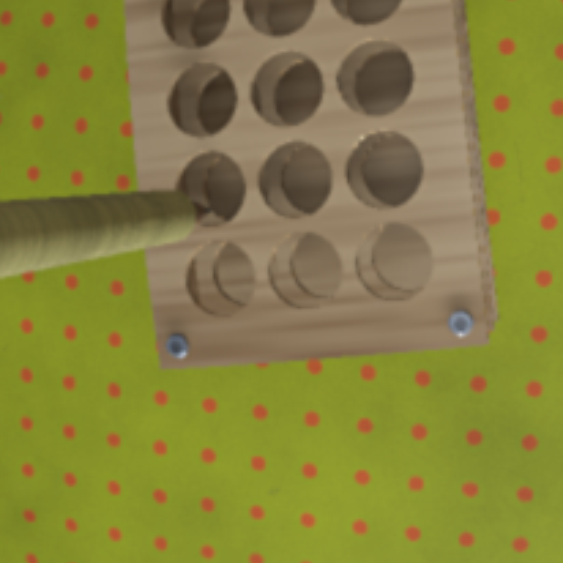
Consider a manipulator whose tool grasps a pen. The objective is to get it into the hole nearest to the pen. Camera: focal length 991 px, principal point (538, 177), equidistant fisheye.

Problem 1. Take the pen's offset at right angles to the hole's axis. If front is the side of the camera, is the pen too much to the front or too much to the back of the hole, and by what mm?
Too much to the front, 1.5 mm.
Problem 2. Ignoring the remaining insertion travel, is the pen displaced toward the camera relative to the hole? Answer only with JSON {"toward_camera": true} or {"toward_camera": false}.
{"toward_camera": true}
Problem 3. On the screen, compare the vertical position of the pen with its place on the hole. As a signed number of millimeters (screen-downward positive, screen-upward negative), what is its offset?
+4.8 mm
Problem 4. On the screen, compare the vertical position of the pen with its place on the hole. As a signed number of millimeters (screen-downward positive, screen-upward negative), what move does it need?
-4.8 mm
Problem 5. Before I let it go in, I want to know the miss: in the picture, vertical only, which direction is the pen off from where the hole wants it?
Down
